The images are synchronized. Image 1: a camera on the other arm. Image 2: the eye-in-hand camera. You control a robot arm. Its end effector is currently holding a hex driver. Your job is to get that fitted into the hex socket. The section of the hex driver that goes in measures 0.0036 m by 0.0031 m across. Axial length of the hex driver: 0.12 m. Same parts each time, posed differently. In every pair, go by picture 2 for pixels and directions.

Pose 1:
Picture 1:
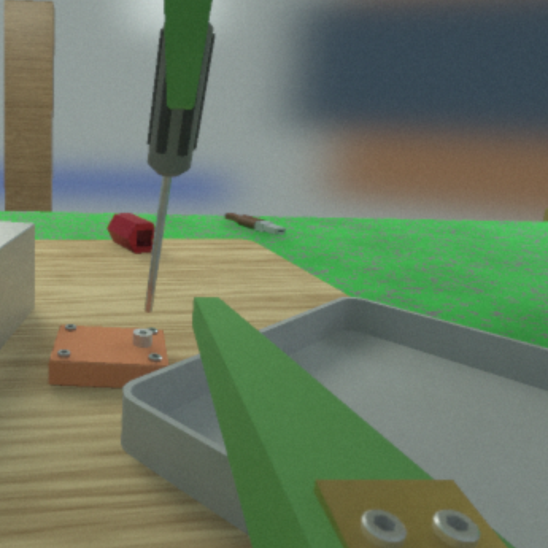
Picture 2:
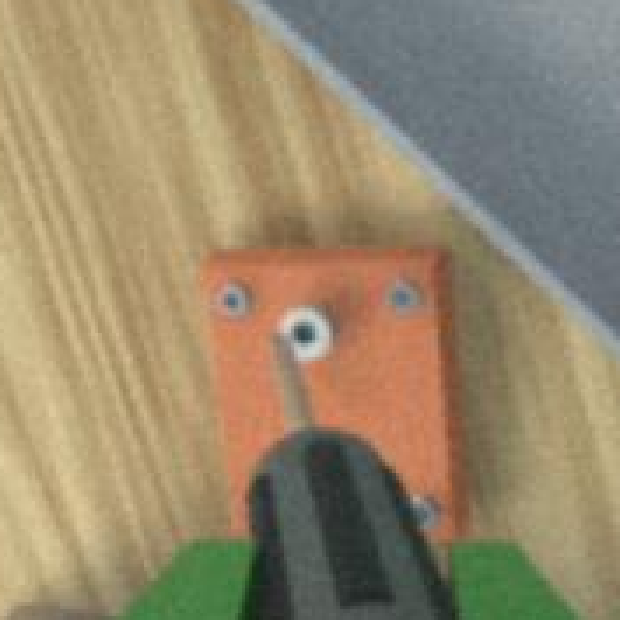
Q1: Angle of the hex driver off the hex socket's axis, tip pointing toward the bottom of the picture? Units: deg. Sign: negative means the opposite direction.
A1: +5
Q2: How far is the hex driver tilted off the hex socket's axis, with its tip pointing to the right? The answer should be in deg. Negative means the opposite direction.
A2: -21
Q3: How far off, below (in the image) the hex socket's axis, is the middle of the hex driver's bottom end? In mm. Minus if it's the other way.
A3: -2
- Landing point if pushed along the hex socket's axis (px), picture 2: (297, 323)

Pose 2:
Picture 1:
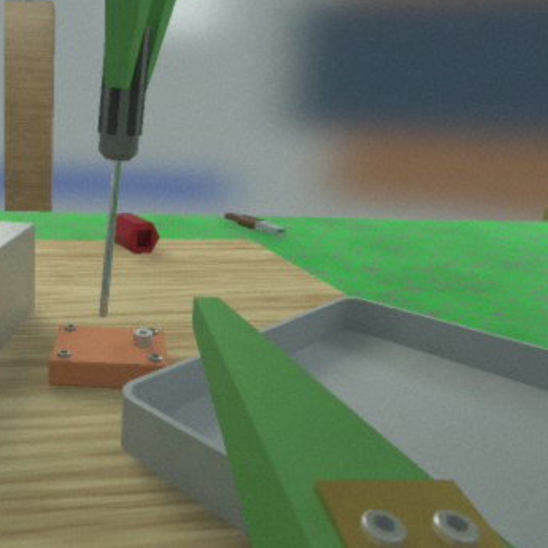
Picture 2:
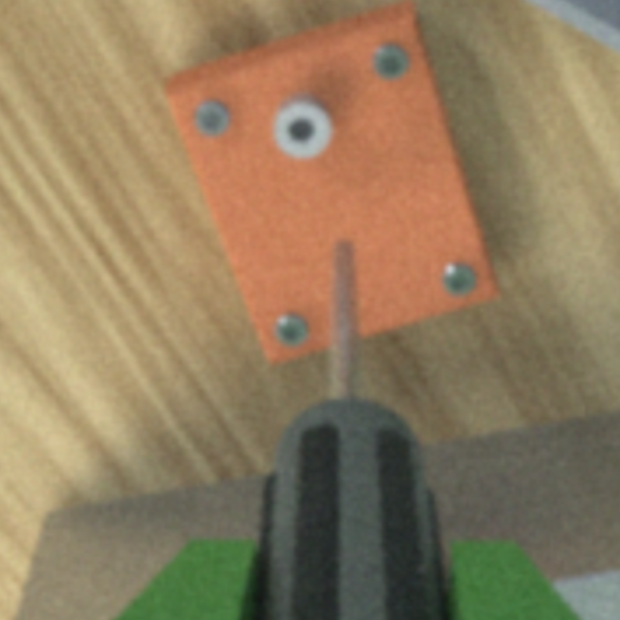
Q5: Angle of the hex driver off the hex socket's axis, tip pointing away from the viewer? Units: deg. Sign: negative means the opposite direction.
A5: +3
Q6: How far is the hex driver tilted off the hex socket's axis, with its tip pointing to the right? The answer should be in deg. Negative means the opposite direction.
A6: +1
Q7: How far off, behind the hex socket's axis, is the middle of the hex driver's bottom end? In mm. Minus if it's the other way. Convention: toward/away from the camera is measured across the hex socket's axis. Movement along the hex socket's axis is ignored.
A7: +16
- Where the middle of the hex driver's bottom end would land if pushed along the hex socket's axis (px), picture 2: (343, 233)

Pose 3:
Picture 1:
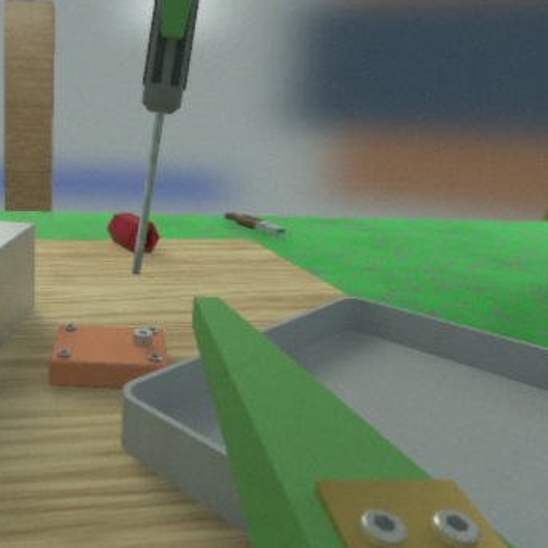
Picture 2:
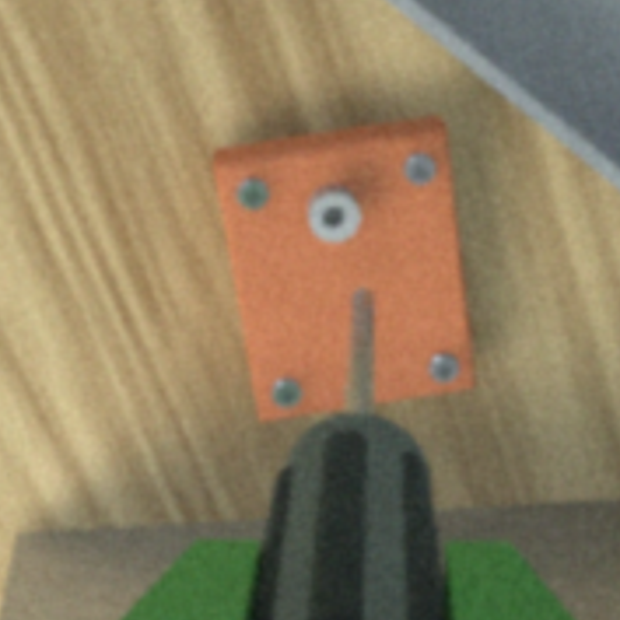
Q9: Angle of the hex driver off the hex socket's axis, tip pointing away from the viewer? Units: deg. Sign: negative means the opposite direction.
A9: +6
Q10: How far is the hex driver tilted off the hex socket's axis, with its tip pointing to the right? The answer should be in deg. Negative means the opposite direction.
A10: +5
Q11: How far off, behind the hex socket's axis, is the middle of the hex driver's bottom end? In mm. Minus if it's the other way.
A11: +4
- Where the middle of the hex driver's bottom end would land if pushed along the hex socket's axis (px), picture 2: (349, 239)

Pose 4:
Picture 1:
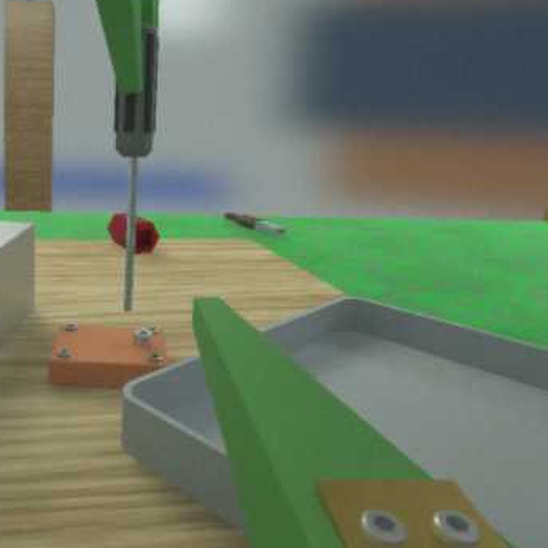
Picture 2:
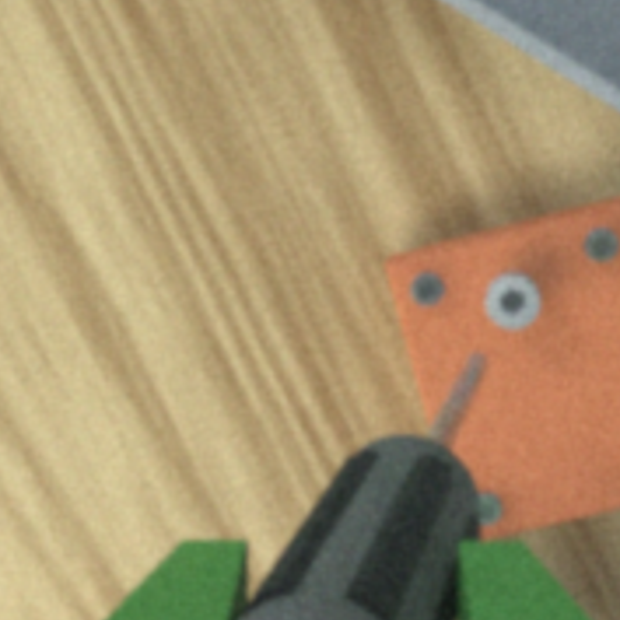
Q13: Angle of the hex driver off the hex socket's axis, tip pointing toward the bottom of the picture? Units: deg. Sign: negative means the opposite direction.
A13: -1
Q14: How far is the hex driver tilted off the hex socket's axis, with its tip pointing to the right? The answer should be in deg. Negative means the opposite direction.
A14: +5
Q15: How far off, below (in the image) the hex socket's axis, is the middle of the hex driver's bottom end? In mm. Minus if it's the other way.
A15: +8
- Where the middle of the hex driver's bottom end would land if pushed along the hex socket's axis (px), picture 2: (479, 354)

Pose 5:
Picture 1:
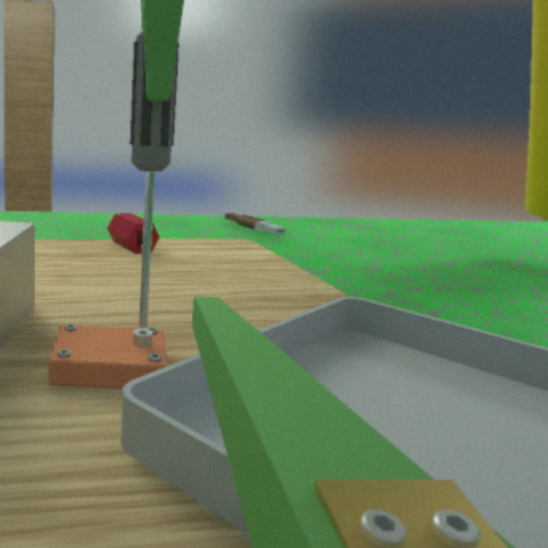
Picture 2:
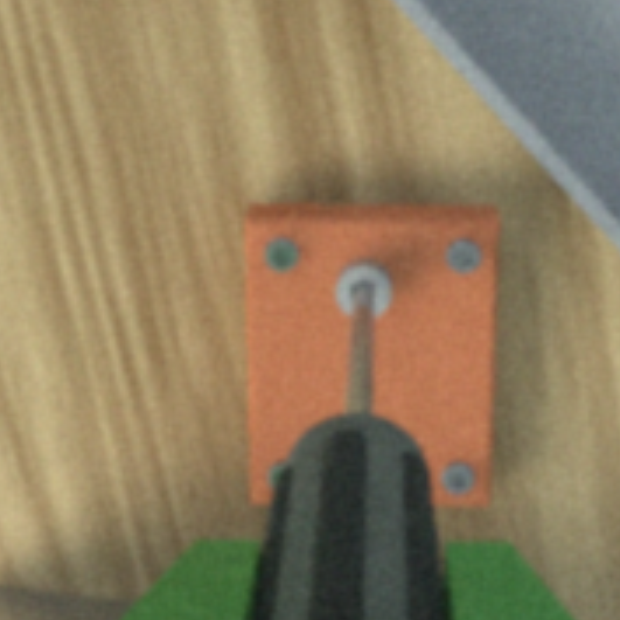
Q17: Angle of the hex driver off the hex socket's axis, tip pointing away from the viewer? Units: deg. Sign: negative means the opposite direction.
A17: 0
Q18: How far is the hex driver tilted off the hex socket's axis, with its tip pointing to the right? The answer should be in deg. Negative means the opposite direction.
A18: 0
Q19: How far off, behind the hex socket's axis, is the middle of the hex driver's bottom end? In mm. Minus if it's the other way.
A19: 0
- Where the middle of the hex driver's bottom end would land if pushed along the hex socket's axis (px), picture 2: (363, 293)

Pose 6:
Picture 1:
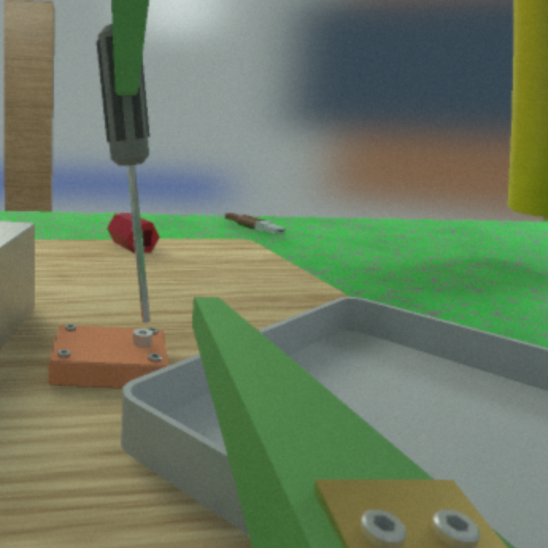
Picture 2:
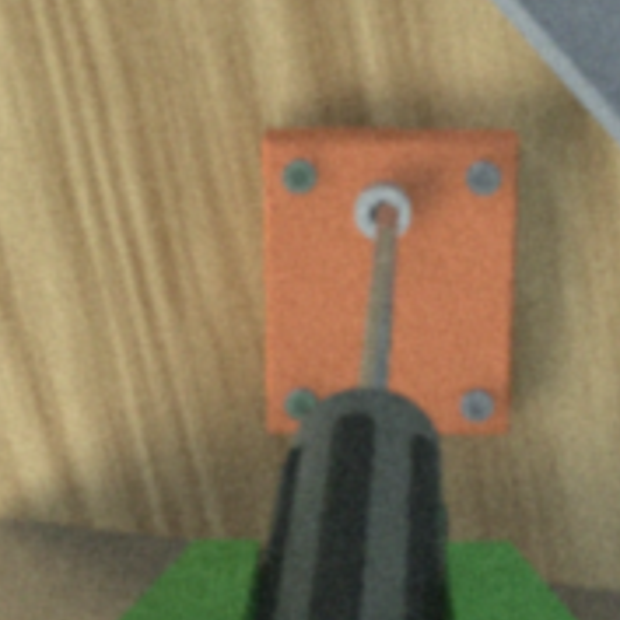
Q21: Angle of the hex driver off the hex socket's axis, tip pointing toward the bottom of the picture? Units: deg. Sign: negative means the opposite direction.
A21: -8
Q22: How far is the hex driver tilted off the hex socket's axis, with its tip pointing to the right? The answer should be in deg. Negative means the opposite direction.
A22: +2
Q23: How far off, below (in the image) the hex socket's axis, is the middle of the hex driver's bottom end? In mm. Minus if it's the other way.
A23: -1
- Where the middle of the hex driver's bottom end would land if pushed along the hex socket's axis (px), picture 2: (388, 205)
